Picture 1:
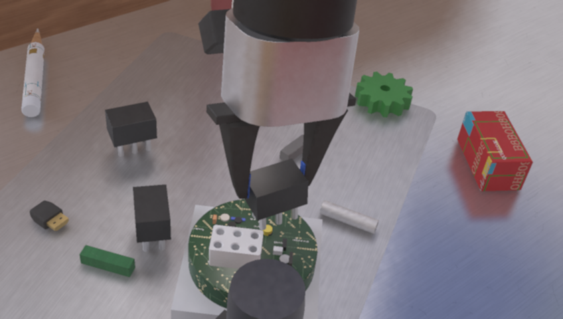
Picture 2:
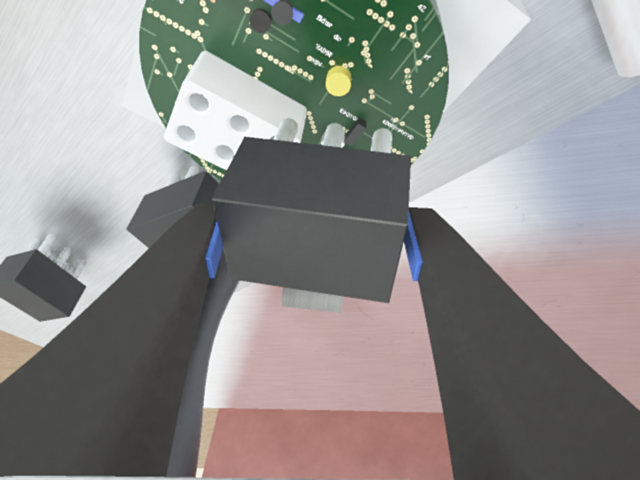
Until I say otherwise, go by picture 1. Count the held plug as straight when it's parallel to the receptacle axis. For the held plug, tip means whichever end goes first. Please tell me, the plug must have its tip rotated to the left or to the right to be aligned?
To the left.

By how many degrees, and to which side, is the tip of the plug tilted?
5° to the right

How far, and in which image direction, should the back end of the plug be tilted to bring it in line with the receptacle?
5° to the right

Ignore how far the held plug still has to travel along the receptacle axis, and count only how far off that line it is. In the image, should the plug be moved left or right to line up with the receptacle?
Left

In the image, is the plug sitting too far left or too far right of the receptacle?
Right

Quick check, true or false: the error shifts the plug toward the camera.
False

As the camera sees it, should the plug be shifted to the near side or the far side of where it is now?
the near side

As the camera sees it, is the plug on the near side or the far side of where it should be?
the far side

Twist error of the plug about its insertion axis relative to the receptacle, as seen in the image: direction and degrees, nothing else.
counterclockwise 29°

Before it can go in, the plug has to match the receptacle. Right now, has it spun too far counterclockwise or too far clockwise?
counterclockwise
